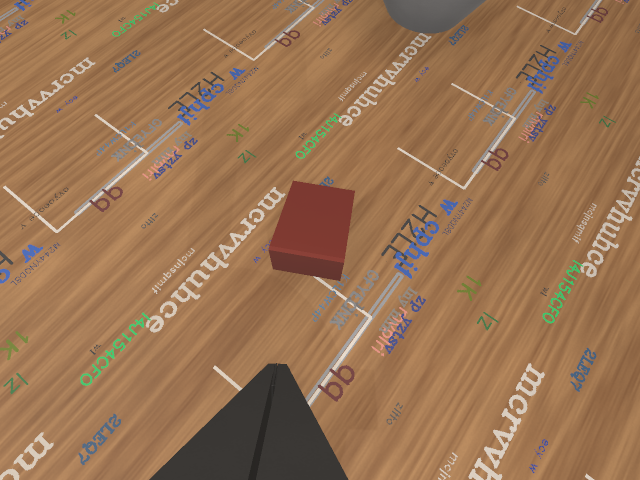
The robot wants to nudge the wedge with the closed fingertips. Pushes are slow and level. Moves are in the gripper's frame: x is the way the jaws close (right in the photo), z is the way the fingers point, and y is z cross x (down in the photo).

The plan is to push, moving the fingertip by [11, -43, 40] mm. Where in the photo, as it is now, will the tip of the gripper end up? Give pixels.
[309, 247]

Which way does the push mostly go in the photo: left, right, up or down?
up

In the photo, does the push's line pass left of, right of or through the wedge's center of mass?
Through it

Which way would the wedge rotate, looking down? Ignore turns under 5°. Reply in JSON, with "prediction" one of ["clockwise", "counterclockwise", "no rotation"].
{"prediction": "no rotation"}
